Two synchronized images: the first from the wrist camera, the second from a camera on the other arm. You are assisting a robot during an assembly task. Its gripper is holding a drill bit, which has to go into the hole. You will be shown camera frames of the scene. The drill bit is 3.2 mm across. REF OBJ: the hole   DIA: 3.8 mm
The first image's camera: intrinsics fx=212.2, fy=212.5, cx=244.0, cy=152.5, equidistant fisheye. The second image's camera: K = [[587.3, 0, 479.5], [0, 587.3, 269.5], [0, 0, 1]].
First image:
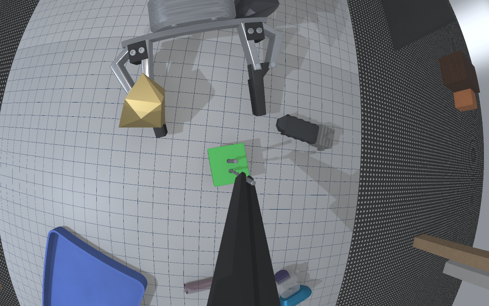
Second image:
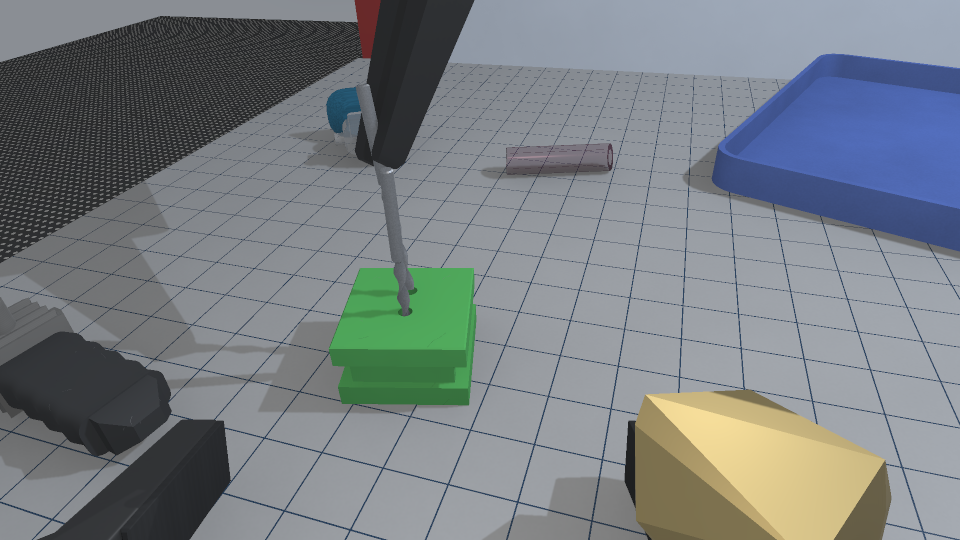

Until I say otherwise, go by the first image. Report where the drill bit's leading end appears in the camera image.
(230, 169)

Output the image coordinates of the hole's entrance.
(230, 171)

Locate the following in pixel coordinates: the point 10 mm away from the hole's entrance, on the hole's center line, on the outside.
(232, 171)

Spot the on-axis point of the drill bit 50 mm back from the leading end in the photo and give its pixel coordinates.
(251, 182)

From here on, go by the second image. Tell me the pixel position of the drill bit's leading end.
(409, 288)

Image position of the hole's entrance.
(410, 290)

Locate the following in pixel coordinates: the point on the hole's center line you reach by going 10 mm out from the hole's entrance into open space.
(406, 260)

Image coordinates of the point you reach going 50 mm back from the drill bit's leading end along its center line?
(366, 101)

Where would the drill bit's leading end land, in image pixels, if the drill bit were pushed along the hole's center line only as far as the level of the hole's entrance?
(409, 293)

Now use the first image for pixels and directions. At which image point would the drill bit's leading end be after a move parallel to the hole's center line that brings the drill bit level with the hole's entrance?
(230, 169)

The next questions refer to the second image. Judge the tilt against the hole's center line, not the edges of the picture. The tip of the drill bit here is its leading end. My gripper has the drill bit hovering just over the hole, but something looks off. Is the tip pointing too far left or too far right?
Too far right.

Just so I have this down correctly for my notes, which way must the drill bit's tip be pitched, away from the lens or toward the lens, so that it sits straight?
Away

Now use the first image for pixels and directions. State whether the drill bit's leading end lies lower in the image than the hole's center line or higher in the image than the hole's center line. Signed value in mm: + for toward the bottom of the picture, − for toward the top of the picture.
-1

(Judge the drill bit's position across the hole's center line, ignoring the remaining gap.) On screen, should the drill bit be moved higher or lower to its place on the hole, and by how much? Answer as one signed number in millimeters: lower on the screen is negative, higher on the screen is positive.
-1 mm
